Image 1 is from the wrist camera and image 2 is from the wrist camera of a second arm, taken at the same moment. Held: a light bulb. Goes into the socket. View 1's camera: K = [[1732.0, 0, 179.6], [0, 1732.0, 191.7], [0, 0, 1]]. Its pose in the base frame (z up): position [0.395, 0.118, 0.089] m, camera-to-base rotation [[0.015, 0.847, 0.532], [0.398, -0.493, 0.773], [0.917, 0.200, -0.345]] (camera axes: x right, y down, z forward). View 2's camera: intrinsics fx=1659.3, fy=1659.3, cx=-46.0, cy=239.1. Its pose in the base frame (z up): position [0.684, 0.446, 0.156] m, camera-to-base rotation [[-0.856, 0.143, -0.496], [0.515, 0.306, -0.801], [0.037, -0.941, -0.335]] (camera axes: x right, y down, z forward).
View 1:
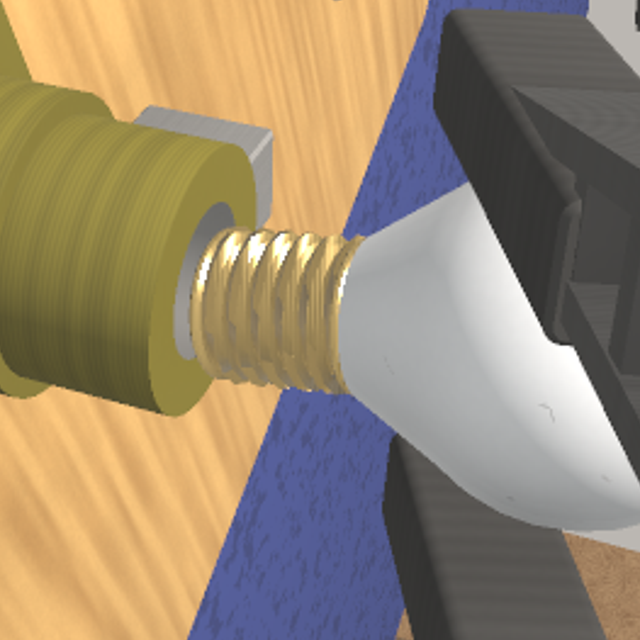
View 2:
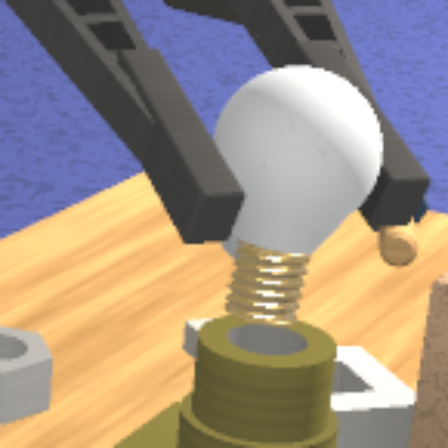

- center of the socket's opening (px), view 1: [206, 280]
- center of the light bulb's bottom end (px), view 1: [222, 303]
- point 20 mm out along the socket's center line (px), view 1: [418, 331]
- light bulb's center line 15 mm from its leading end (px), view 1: [381, 318]
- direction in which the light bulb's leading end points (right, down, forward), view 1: [-0.88, -0.06, 0.47]
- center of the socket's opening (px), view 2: [267, 339]
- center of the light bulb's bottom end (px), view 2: [259, 316]
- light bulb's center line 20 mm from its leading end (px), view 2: [282, 212]
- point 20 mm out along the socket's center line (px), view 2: [278, 237]
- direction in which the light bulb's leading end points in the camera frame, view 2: [-0.18, 0.96, 0.20]
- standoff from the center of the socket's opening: 3.1 mm
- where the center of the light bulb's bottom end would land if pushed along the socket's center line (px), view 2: [257, 332]
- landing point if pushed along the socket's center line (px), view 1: [190, 295]
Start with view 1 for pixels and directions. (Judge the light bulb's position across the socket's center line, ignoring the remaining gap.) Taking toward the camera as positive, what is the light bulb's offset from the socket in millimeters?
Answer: 3.2 mm
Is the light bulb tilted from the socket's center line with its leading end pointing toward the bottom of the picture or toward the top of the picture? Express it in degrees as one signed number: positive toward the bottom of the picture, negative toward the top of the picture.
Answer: 7
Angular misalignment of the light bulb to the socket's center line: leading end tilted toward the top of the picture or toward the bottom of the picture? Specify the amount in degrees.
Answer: 7 degrees down
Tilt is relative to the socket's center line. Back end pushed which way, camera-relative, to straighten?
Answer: Away from the camera.
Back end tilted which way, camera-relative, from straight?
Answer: Toward the camera.
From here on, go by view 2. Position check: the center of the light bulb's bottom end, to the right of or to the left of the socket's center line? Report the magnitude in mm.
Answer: 1.9 mm left
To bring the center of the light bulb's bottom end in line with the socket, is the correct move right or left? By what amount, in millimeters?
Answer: 1.9 mm right
